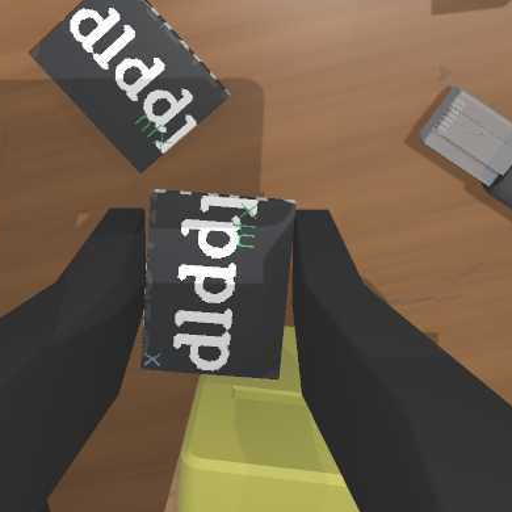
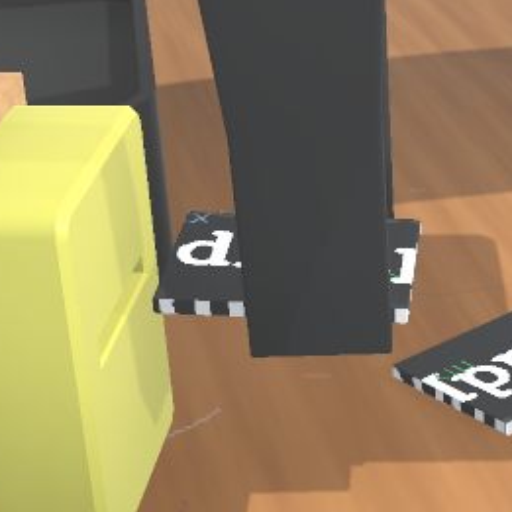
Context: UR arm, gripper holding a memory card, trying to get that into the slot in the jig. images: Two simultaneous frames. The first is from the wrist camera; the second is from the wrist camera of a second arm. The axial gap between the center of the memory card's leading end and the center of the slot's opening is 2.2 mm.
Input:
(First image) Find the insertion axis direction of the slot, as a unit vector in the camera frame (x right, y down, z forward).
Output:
[-0.08, 0.97, 0.25]

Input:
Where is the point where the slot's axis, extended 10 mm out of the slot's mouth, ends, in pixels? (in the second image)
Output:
(205, 305)

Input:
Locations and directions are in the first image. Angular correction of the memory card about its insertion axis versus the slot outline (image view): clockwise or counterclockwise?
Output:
clockwise

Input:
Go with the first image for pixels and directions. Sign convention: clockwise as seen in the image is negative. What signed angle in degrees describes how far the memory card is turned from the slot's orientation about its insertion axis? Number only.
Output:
4

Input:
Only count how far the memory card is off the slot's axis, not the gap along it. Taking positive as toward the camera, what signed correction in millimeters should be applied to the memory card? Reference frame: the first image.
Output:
+2 mm

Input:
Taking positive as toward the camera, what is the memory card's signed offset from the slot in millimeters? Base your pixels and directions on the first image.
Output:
-2 mm

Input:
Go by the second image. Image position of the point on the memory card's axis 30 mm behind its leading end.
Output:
(399, 268)

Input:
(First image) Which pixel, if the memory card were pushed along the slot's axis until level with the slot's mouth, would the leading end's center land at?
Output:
(209, 383)

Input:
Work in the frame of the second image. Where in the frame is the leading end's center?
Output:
(171, 259)

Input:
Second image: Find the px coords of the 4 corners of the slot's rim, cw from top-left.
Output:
(144, 251), (147, 272), (102, 363), (98, 341)

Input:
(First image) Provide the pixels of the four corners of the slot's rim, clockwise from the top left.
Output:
(235, 387), (378, 402), (379, 412), (233, 396)

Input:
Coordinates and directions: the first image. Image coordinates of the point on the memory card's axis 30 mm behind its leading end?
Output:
(222, 207)

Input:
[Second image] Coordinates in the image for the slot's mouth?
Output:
(124, 304)

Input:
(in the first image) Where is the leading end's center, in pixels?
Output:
(210, 372)

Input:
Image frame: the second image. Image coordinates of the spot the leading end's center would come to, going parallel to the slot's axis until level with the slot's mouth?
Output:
(154, 259)

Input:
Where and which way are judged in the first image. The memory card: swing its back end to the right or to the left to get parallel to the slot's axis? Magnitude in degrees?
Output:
0 deg

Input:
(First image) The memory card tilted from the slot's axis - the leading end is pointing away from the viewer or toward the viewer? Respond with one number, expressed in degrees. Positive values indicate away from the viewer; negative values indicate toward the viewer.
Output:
-2

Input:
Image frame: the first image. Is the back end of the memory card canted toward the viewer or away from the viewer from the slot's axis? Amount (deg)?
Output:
Away, 2 deg

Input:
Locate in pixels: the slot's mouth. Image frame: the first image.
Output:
(306, 399)
